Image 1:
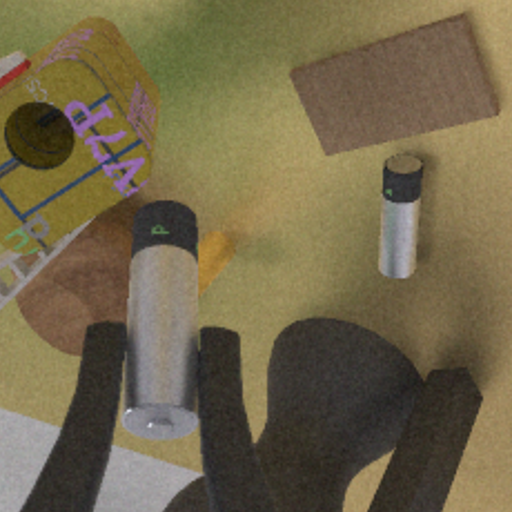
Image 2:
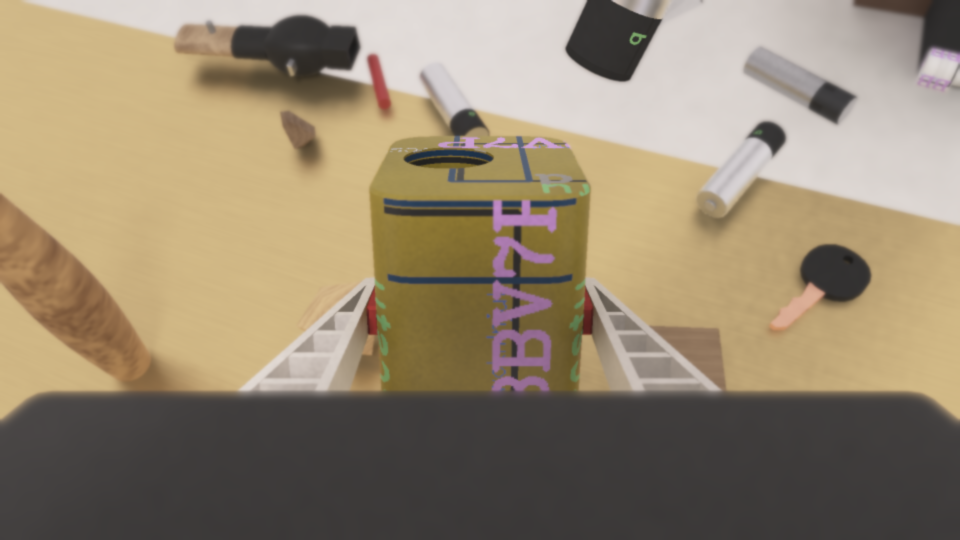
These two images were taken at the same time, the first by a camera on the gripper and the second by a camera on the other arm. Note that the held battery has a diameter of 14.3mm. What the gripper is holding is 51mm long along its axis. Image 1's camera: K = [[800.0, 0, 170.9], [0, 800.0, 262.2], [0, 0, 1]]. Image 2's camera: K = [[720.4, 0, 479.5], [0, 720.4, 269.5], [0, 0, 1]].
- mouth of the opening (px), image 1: (39,136)
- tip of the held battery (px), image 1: (165,220)
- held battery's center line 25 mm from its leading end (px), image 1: (162,312)
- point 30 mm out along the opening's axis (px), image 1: (13,181)
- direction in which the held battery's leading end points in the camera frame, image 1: [0.02, -0.78, 0.63]
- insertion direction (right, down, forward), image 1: [0.02, -0.44, 0.90]
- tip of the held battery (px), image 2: (597,64)
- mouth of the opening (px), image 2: (448,157)
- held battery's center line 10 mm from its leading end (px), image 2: (621,16)
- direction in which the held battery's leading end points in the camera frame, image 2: [-0.36, 0.75, 0.56]
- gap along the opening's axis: 14.5 mm
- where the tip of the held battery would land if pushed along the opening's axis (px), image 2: (592,138)
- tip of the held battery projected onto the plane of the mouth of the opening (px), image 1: (167,197)
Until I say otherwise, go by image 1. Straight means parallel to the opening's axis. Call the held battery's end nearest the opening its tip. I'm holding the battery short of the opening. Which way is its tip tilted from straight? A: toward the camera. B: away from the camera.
A
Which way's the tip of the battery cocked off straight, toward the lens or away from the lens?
Toward
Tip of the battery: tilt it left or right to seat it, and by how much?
Right by 8°
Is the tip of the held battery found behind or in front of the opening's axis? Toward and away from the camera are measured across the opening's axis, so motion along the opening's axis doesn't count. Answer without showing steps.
behind
